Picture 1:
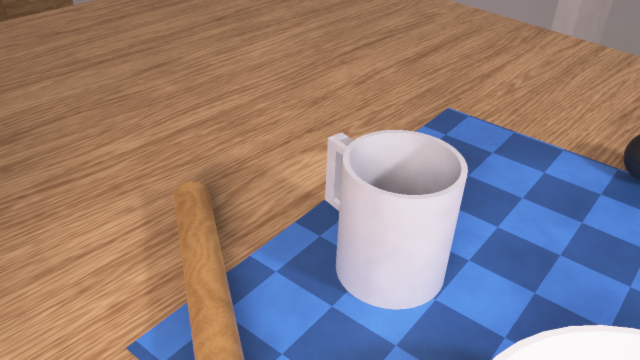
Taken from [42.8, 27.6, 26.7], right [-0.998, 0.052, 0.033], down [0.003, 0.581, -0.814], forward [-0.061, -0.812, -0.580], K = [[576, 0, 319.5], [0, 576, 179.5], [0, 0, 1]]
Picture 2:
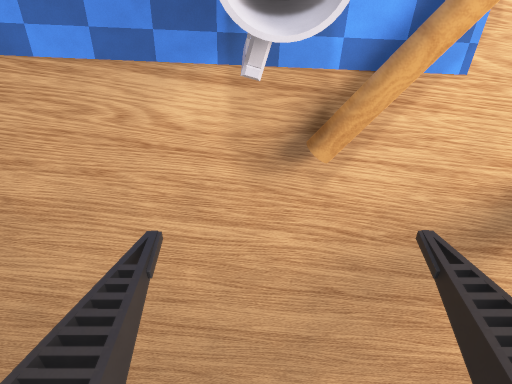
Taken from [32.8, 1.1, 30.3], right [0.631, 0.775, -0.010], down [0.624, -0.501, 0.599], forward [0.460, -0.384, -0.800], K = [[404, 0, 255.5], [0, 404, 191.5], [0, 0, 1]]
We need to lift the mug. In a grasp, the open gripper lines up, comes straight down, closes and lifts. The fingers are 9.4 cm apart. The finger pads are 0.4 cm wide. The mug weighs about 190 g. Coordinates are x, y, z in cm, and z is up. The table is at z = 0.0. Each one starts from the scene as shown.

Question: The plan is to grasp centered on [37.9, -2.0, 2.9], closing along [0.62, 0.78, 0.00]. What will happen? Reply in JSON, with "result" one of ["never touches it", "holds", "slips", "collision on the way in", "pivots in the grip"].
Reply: {"result": "holds"}

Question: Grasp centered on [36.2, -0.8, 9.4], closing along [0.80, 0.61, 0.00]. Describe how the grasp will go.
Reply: The fingers miss it, and close on air.

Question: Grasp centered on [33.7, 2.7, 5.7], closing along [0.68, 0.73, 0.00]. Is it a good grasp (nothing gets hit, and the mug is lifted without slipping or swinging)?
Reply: No.

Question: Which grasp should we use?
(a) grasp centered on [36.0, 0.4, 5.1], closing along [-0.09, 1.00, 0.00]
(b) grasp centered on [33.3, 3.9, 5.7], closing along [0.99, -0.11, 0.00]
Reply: (a)

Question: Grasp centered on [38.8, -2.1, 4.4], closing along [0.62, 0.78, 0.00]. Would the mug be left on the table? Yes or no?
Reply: No

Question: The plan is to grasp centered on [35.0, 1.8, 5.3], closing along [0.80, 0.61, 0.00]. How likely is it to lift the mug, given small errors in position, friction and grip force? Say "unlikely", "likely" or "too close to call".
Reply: too close to call

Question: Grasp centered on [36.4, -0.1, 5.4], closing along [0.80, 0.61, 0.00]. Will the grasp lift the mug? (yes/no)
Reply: yes
